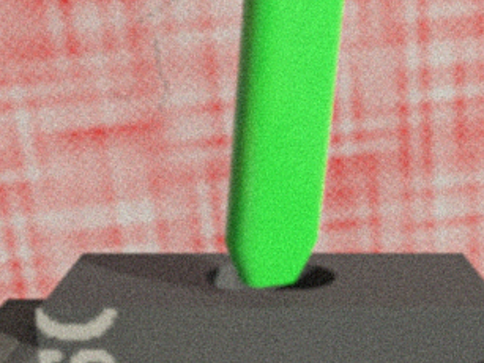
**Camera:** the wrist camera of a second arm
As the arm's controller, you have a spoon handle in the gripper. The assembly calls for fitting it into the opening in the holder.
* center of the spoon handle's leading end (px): [267, 278]
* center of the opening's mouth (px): [270, 276]
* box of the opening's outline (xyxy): [205, 262, 336, 290]
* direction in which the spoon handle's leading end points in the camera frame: [-0.09, 0.97, 0.25]
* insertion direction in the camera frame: [0.00, 0.98, 0.19]
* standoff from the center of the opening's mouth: 1.8 mm
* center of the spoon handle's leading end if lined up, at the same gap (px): [270, 259]
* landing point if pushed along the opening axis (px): [267, 296]
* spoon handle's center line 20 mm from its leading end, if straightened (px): [267, 69]
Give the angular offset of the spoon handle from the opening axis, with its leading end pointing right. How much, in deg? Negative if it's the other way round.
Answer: -5
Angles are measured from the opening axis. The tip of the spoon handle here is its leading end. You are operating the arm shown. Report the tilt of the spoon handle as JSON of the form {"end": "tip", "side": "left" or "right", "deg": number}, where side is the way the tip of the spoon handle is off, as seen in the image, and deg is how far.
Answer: {"end": "tip", "side": "left", "deg": 5}
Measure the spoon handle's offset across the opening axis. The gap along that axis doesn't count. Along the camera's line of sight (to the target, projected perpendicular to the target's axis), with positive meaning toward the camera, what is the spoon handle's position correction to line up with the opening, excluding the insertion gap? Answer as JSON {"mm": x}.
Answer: {"mm": -5.9}
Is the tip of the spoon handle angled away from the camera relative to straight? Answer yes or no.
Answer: yes
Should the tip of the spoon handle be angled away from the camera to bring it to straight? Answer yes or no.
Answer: no
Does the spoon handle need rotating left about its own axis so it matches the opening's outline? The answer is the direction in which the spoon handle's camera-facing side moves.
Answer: yes
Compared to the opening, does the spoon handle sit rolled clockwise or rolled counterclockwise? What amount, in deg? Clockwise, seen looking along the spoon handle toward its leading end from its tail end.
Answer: counterclockwise, 30°
